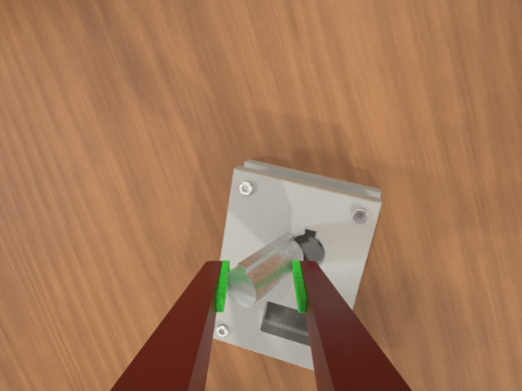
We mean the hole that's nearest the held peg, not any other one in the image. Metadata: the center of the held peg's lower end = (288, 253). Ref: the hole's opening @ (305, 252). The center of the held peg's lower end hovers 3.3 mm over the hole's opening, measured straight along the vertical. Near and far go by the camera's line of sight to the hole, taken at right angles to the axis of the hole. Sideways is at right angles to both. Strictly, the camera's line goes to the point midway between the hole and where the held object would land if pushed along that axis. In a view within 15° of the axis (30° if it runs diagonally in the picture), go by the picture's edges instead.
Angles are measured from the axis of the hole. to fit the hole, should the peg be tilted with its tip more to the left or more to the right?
left
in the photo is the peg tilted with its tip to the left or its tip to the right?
right
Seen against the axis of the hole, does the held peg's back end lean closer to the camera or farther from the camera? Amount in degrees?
11.4 degrees farther
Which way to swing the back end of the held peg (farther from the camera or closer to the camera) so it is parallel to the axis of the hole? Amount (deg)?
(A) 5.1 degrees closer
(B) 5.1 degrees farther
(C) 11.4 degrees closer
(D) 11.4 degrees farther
C
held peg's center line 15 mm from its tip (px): (262, 272)
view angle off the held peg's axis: 41.4 degrees
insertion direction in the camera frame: [0.25, -0.26, 0.93]
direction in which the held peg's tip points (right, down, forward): [0.59, -0.28, 0.76]
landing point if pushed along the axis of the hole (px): (290, 249)
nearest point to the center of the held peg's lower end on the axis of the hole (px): (304, 256)
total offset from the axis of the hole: 5.4 mm
